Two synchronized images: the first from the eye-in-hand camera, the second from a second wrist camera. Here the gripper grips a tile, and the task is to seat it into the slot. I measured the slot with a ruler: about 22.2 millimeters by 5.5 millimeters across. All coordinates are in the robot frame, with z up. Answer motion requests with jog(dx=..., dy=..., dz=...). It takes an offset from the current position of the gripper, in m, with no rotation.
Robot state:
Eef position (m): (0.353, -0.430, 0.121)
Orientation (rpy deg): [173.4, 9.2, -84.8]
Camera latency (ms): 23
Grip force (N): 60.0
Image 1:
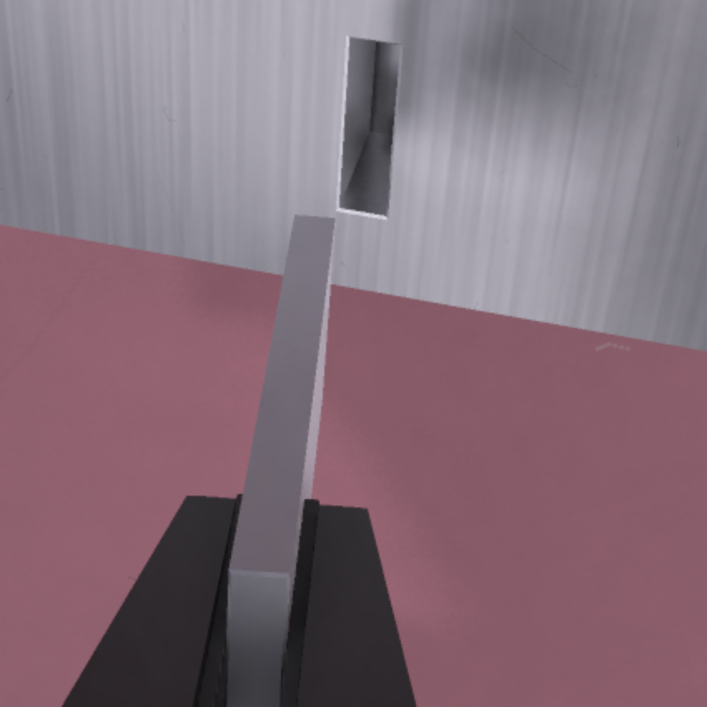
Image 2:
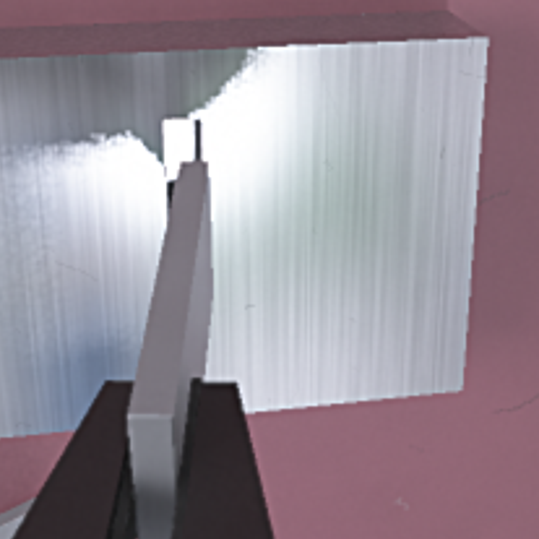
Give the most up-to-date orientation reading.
[173.4, 9.2, -84.8]

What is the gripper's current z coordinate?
0.121 m

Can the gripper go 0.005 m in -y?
jog(dx=0.000, dy=-0.005, dz=0.000)
